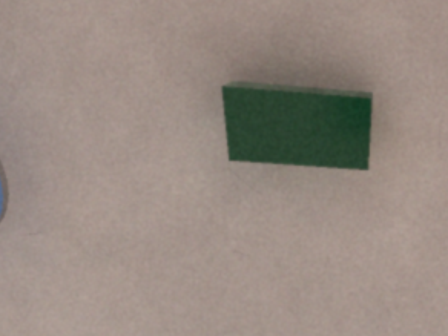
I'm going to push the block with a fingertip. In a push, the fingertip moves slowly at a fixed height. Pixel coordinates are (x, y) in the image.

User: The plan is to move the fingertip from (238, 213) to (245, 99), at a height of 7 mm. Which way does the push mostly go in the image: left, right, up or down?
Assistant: up

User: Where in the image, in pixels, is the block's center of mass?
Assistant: (301, 126)

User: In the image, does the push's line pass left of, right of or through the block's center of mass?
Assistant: Left of it

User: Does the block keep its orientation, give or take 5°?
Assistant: No
